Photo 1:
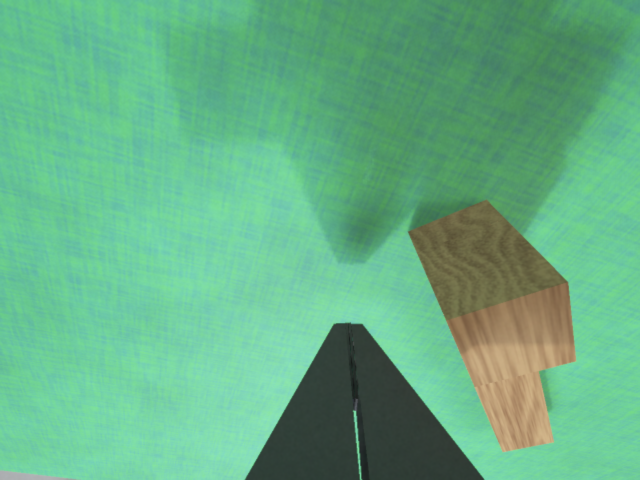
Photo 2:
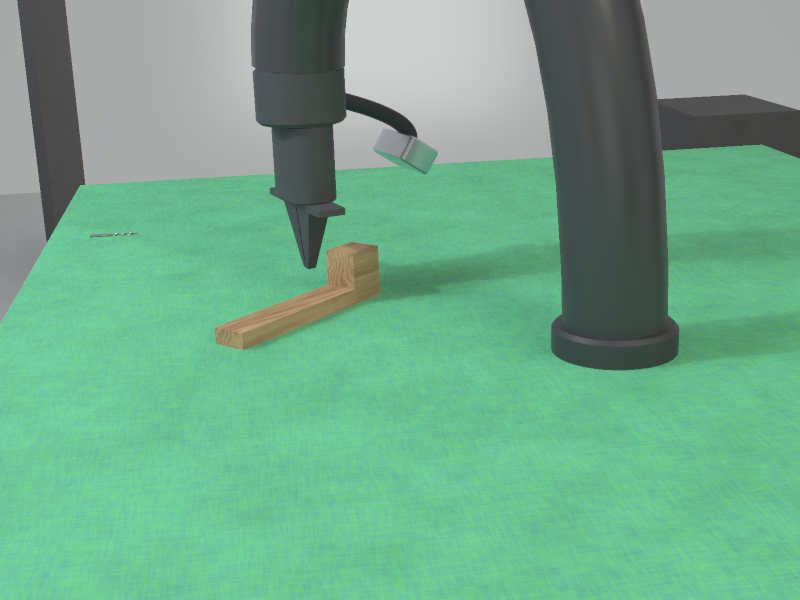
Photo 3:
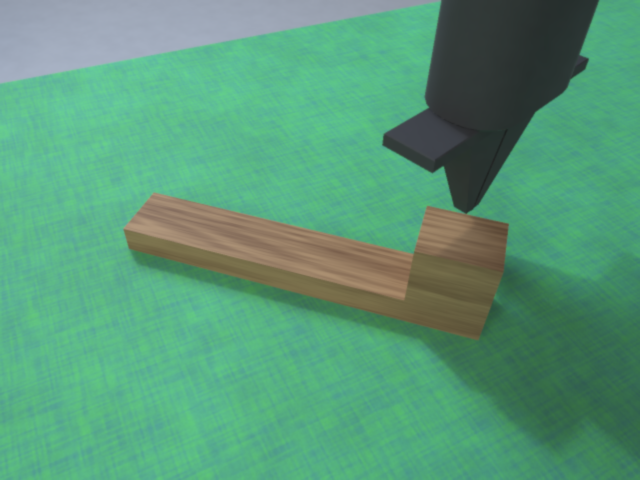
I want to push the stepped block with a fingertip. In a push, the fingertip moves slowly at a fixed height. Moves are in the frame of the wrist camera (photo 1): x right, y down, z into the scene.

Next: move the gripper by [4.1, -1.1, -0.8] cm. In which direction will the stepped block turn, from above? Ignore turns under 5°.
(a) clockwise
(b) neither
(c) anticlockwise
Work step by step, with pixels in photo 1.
The push goes from [347, 328] to [467, 303].
In photo 1, it goes mostly right.
The center of mass is at [495, 346]. Projected to the push's height, it's at [502, 359].
The push's line passes above the center of mass.
Pushing right, above the center of mass, turns it clockwise.
Answer: a

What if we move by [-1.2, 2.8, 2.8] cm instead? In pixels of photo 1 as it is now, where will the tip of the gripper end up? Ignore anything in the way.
[316, 371]

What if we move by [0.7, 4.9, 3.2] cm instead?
[355, 411]

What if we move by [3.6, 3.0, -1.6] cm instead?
[464, 436]

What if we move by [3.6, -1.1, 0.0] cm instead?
[443, 298]
